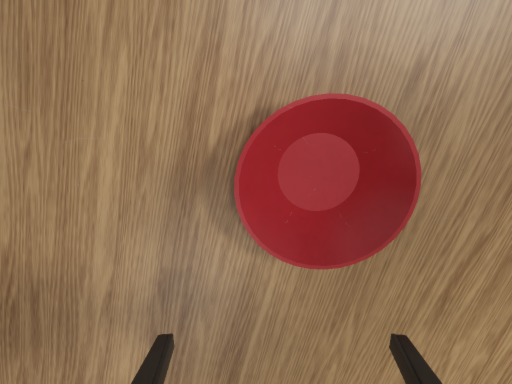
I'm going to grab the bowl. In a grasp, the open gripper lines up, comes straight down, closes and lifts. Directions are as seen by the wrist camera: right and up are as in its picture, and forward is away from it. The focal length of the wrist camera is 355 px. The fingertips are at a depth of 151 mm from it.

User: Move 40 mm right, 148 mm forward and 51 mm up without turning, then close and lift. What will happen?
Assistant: A finger hits the bowl on the way in.

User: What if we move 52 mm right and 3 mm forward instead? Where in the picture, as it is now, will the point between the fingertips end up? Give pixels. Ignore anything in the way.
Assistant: (400, 336)

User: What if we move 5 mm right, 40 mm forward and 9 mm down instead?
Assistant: (286, 325)

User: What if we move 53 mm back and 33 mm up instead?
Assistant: (295, 299)

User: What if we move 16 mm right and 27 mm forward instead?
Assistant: (310, 317)

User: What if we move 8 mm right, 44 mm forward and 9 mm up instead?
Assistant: (291, 289)

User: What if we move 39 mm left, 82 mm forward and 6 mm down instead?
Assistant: (213, 297)

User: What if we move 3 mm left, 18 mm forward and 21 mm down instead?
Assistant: (273, 367)
